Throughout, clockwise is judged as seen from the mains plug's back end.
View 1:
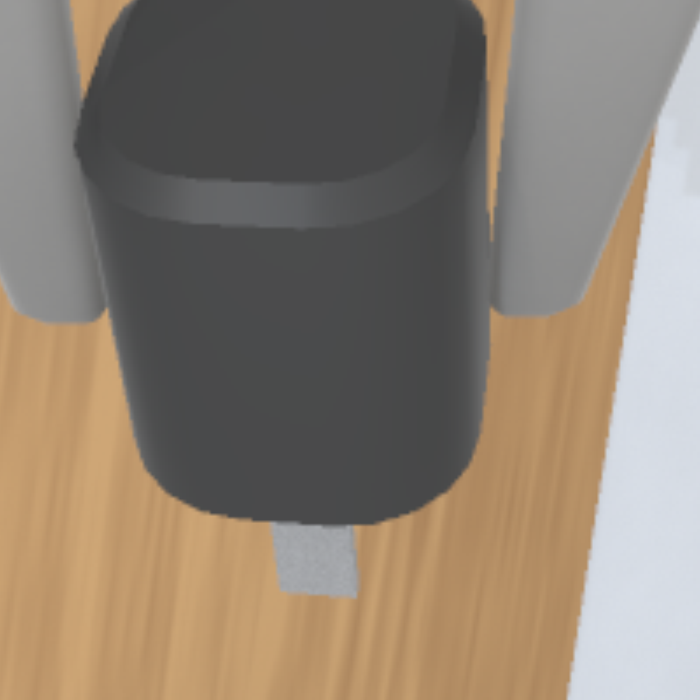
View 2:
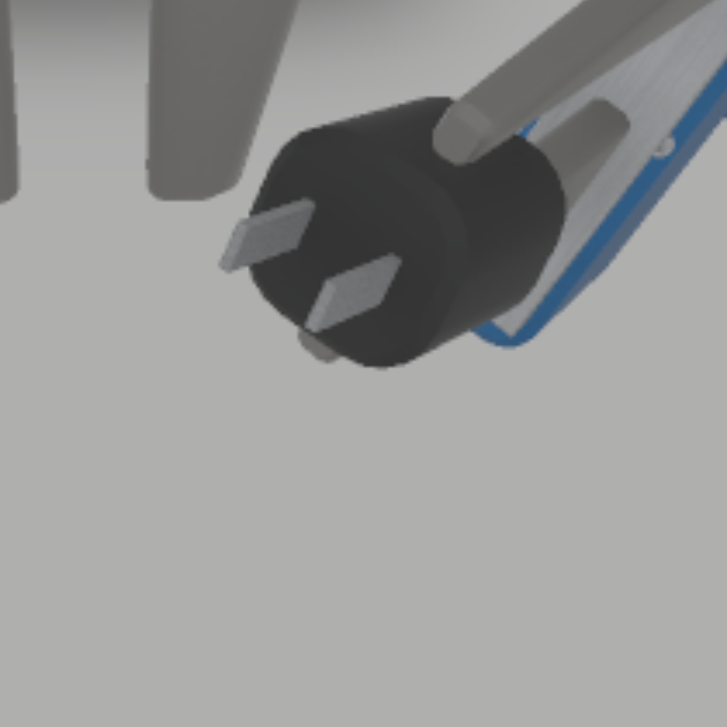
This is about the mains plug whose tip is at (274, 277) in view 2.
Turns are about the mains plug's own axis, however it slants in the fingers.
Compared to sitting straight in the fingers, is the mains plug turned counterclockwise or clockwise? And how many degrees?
Clockwise, 9 degrees
